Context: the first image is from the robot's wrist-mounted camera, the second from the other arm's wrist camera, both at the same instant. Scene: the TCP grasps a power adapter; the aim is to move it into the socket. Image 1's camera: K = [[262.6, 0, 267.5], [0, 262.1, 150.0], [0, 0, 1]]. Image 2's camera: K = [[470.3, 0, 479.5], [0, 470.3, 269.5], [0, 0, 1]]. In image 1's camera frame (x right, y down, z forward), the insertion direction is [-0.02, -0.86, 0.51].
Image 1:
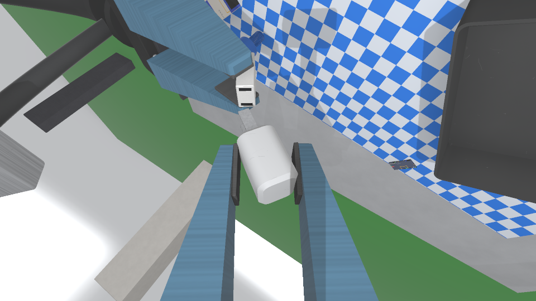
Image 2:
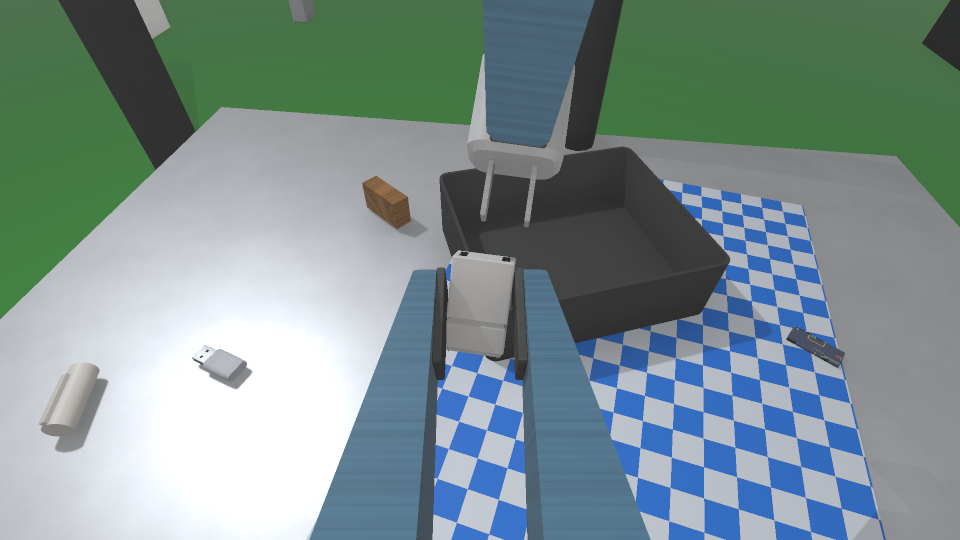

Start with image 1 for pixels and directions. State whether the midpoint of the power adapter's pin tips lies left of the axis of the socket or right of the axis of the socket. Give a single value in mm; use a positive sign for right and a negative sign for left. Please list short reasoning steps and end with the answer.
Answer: Tip at (244, 117), socket at (246, 97)
Gap along the axis ≈ 11.1 mm
Pushed straight in, it lands at (244, 102)
Its miss has a component of 1.3 px left
Scale that way ≈ 1.69 px/mm
Offset = 1.3 / 1.69 = 0.8 mm
=> -0.8

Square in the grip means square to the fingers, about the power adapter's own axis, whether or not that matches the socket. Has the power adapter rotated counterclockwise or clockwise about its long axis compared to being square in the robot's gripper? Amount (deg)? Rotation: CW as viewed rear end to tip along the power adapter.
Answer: 0 degrees

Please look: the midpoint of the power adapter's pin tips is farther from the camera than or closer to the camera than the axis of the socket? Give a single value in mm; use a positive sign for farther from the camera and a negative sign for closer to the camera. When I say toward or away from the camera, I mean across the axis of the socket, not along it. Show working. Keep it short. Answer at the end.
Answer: Image 1: tip at (244, 117), socket at (246, 97)
Image 2: tip at (504, 221), socket at (485, 256)
Let g be the gap along the axis, d the offset away from image 1's camera, and s the offset to the right in image 1
s ≈ -0.8 mm
In image 1 it looks 11.4 mm out along the axis: 0.74 g + 0.67 d = 11.4
In image 2 it looks 4.4 mm across the axis (right is positive): 0.99 d + 0.17 s = 4.4
Solving: g = 11.3 mm, d = 4.6 mm
=> 4.6

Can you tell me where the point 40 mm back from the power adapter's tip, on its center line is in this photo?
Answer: (271, 175)

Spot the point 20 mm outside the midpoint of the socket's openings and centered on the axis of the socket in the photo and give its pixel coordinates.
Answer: (245, 124)

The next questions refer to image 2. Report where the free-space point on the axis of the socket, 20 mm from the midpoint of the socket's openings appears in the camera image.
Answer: (493, 188)

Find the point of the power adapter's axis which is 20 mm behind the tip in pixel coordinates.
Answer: (514, 157)

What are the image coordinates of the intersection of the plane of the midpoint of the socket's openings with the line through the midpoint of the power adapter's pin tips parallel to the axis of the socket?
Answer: (499, 259)

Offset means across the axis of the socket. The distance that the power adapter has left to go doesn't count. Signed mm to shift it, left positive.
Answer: 4.4 mm

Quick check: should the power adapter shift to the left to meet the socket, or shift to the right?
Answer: It should shift to the left.
